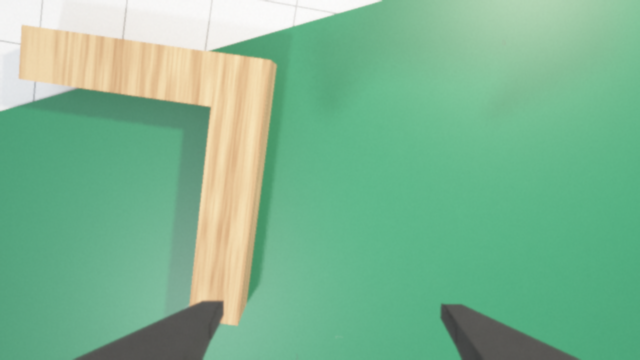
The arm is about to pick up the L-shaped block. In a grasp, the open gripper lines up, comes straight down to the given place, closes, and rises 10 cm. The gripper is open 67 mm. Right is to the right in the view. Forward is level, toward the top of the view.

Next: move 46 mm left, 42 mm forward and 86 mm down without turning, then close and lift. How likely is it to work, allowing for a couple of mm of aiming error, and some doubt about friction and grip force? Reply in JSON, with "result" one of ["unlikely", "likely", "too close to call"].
{"result": "too close to call"}

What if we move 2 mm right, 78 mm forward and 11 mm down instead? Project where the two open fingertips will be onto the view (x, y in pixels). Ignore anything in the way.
(229, 54) and (446, 56)

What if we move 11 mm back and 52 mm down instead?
(249, 283) and (411, 285)

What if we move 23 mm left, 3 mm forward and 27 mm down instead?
(174, 270) and (359, 273)
